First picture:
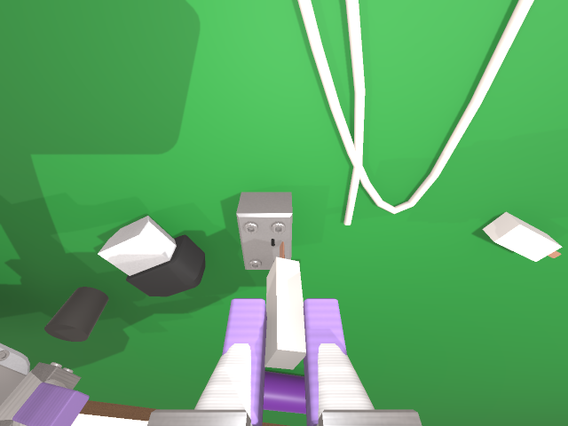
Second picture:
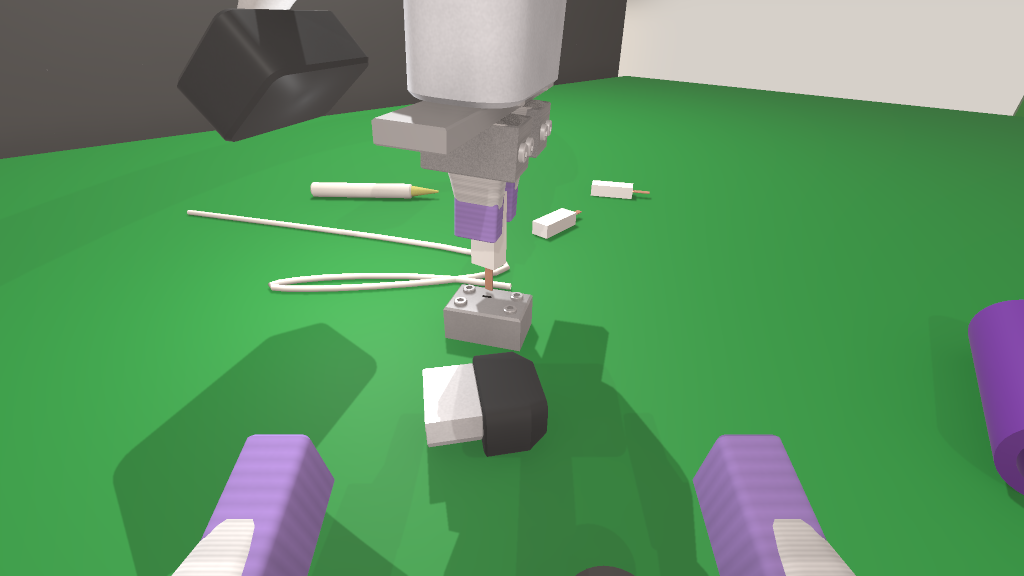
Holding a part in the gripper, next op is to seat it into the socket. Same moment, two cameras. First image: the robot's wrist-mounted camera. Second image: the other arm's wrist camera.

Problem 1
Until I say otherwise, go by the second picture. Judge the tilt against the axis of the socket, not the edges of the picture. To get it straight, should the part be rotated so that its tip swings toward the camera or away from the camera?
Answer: Away from the camera
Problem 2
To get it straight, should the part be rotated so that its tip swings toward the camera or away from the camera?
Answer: Away from the camera
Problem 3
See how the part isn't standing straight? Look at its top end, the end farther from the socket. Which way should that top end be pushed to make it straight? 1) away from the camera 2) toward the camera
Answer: 2
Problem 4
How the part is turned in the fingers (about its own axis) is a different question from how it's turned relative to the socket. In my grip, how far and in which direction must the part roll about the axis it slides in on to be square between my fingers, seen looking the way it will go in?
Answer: 19° counterclockwise
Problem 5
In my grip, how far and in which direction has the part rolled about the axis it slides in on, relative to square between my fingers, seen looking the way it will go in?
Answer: 19° clockwise
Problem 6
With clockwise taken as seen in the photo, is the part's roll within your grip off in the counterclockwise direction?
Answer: No
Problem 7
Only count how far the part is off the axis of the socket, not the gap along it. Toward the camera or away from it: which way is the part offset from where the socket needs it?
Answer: Away
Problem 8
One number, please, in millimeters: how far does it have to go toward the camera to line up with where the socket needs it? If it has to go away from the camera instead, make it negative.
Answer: +3.3 mm
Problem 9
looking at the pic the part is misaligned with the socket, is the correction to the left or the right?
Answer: to the left
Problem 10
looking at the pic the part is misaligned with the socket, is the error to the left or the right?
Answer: to the right
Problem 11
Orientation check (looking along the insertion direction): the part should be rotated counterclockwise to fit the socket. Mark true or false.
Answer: True
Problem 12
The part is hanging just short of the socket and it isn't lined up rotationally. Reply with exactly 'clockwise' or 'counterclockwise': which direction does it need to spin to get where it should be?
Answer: counterclockwise
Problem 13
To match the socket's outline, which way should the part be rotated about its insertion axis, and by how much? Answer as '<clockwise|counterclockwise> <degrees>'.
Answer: counterclockwise 19
